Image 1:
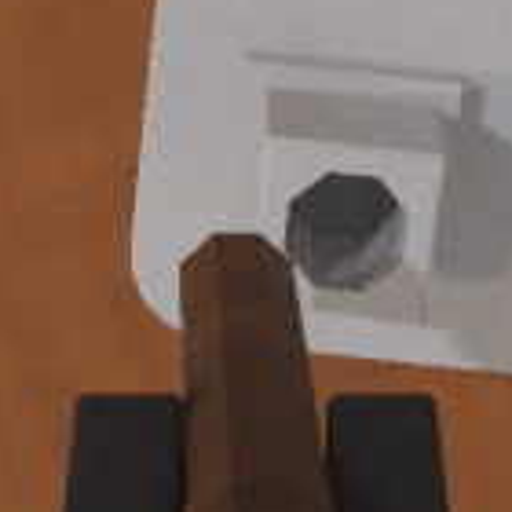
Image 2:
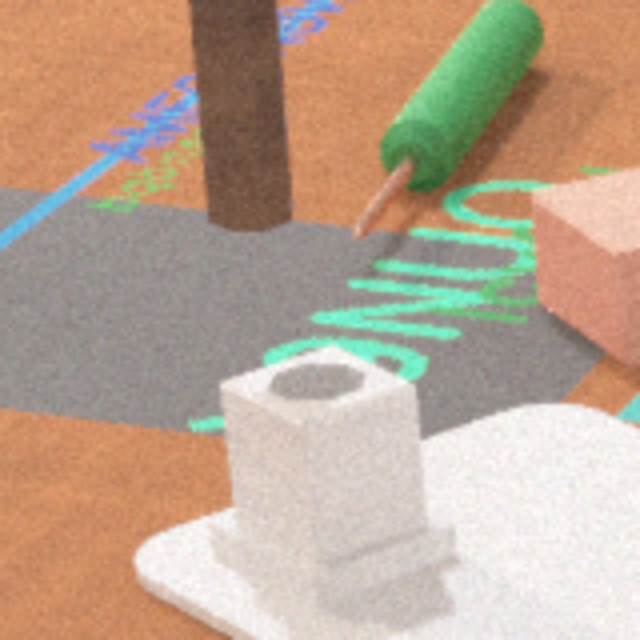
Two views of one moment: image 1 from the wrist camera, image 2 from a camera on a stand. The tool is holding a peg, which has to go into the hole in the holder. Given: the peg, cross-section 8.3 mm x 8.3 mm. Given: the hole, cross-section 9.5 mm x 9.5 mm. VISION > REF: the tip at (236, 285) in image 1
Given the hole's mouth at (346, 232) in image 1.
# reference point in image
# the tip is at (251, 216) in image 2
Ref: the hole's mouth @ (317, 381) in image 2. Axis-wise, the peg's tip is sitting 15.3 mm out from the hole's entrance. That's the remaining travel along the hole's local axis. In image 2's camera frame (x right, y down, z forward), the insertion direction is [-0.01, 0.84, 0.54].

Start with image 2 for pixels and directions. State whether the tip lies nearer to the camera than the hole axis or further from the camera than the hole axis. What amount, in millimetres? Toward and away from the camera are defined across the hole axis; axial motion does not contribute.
Further, 7 mm
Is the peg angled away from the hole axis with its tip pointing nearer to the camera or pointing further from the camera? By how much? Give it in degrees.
Further, 2°
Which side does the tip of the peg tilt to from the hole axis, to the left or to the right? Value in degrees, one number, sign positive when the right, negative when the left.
-1
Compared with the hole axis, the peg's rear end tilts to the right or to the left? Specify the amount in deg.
Right, 1°
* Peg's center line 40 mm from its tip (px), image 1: (256, 494)
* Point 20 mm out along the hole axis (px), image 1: (354, 315)
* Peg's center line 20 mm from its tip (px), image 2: (235, 23)
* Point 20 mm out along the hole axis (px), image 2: (298, 193)
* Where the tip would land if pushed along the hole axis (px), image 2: (266, 358)
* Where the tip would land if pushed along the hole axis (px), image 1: (237, 223)
